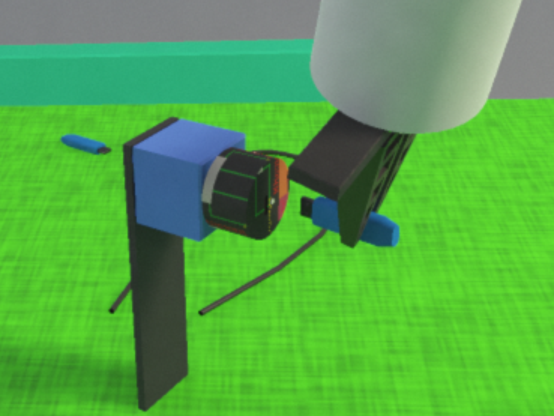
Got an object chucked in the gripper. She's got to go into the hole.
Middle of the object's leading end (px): (301, 205)
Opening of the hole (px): (266, 205)
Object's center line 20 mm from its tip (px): (345, 219)
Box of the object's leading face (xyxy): [299, 195, 304, 215]
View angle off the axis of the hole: 63°
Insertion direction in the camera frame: [-0.79, -0.23, 0.56]
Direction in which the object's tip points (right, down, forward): [-0.70, -0.26, 0.66]
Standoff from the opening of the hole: 10.9 mm
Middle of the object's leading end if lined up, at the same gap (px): (291, 212)
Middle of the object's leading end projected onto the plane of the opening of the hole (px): (276, 198)
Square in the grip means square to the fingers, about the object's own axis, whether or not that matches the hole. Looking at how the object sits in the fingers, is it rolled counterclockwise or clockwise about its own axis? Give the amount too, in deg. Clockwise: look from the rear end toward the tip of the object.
Hard to tell from this view: somewhere between 28° clockwise and 5° counterclockwise. I'd look again from closer, or from another side.
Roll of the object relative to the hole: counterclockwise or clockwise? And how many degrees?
Hard to tell from this view: probably between 25° clockwise and 8° counterclockwise. A closer look or another angle would help.
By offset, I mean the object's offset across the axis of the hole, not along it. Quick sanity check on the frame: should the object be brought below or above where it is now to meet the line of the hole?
Below
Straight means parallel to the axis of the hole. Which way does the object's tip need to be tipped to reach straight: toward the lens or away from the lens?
Toward the lens, by 8°.
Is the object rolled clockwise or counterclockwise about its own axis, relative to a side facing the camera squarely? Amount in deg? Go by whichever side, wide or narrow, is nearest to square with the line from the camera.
Can't tell exactly from this view: somewhere between 9° counterclockwise and 42° counterclockwise. A closer look or another angle would help.
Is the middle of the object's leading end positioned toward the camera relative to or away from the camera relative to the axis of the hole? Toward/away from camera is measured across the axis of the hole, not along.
Away
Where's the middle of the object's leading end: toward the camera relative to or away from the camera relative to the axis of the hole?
Away
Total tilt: 8°
